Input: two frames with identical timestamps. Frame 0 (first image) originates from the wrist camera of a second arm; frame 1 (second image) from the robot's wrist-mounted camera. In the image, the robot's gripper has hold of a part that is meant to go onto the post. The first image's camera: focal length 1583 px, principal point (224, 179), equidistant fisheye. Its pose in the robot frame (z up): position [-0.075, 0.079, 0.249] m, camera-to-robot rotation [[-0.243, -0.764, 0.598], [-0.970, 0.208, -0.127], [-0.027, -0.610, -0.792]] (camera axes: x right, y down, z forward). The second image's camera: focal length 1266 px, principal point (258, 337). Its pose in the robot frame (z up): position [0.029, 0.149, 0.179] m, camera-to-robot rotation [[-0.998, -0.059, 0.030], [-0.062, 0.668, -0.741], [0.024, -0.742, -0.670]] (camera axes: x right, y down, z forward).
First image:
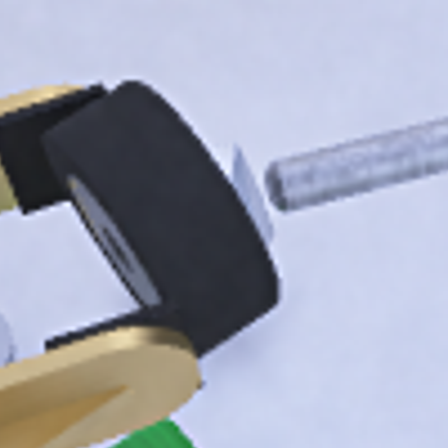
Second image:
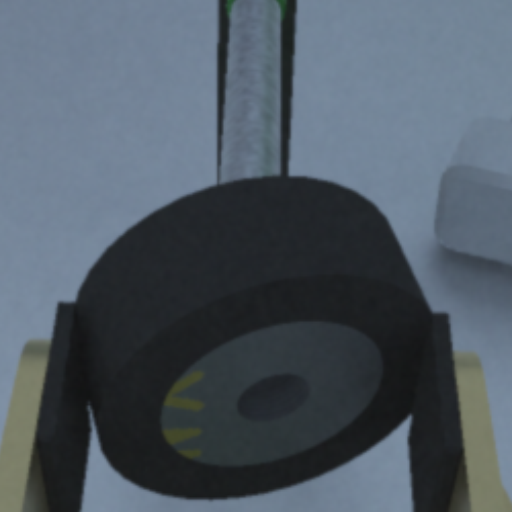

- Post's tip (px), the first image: (269, 189)
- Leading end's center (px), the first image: (205, 190)
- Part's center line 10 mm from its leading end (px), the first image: (134, 237)
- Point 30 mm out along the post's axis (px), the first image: (22, 252)
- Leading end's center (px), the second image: (236, 294)
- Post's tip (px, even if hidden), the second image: (247, 259)
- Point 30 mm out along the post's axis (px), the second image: (238, 488)
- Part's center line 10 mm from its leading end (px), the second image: (266, 376)
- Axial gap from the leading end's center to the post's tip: 8 mm
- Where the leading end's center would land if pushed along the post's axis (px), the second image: (238, 245)
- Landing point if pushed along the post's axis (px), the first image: (267, 175)
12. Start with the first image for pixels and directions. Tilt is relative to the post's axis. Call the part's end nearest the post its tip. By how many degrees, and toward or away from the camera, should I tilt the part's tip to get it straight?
3 degrees, toward the camera.
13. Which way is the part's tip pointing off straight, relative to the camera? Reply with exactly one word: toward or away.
away
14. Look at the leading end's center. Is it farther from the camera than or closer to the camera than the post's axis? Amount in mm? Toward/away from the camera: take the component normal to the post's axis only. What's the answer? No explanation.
Closer, 1 mm
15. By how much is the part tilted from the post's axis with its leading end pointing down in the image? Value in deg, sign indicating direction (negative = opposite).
-19
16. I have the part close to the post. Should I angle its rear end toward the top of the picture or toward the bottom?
Top
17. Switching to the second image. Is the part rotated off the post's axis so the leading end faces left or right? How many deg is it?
Left, 17°
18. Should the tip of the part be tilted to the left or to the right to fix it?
The tip should be tilted to the right.
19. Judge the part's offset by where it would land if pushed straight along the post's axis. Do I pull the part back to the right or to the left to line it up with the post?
right
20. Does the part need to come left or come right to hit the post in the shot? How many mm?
Right, 1 mm
